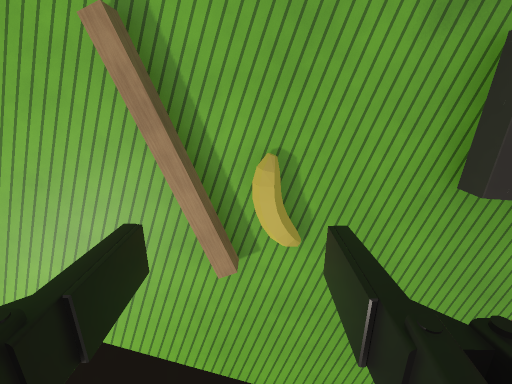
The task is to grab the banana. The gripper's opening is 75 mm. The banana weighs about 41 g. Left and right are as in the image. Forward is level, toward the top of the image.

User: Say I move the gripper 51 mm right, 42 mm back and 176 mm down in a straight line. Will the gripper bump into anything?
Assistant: Yes
